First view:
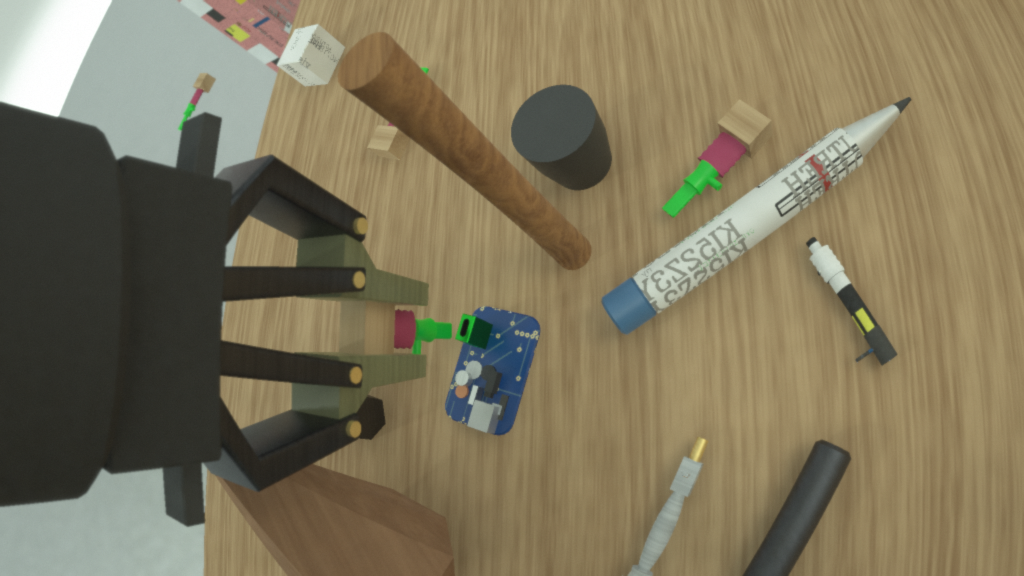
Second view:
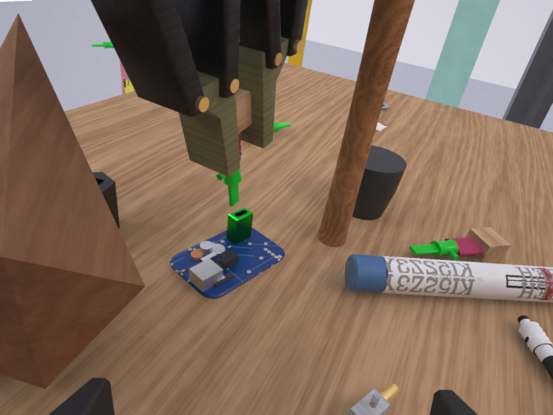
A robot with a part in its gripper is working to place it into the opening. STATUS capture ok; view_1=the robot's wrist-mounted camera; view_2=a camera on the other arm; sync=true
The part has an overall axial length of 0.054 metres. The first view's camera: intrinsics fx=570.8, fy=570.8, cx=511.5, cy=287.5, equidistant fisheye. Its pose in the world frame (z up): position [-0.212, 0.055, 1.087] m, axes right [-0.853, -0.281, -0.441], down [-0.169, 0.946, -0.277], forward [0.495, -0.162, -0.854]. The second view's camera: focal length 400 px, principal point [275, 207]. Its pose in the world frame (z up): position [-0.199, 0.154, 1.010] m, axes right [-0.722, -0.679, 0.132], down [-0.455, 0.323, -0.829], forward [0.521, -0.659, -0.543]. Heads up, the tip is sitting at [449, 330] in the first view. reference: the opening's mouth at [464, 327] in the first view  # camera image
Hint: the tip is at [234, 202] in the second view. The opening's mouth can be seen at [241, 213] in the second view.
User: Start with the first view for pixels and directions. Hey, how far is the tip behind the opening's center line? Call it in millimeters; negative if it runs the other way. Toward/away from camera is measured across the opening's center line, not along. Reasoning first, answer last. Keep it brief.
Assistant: The first view: tip at [449, 330], opening at [464, 327]
The second view: tip at [234, 202], opening at [241, 213]
Let g be the gap along the axis, d the offset away from the first view's camera, and s the offset downward in the first view
s ≈ 3.4 mm
In the first view it looks 4.7 mm out along the axis: 0.56 g + 0.83 d - 0.01 s = 4.7
In the second view it looks 4.6 mm out along the axis: 0.83 g + 0.44 d - 0.36 s = 4.6
Solving: g = 6.2 mm, d = 1.5 mm
=> +1.5
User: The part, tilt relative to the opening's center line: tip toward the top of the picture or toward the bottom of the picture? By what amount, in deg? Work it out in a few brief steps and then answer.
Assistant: Tip at [449, 330]
50 mm back along its center line: [360, 327]
If it were straight, that would be at [365, 296]
The difference has a component of 30.6 px toward the bottom of the picture
At about 3.19 px/mm, that's 30.6 / 3.19 = 9.6 mm
Its back end leans asin(9.6 / 50) = 11° that way, so its tip points toward the top of the picture
=> up, 11 degrees
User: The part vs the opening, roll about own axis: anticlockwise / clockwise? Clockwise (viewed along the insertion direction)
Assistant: anticlockwise
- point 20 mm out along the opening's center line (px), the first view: [436, 315]
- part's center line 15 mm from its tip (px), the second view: [232, 177]
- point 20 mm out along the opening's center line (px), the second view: [244, 177]
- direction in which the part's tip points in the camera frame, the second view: [-0.01, 0.74, 0.67]
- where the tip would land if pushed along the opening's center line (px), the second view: [233, 213]
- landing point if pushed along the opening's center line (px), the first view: [458, 334]
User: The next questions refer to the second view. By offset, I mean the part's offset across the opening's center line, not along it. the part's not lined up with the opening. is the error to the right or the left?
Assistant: to the left
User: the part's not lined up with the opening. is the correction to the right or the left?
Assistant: to the right
